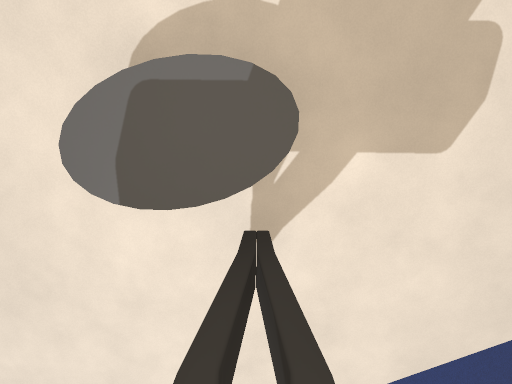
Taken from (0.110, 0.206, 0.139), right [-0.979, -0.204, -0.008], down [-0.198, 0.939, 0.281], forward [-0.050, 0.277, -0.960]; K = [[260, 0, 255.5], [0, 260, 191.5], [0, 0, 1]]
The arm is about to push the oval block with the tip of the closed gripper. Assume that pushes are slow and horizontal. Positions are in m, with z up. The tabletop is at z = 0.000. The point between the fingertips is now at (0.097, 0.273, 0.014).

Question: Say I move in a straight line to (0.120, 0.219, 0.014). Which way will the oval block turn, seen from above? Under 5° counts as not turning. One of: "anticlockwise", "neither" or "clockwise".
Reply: anticlockwise
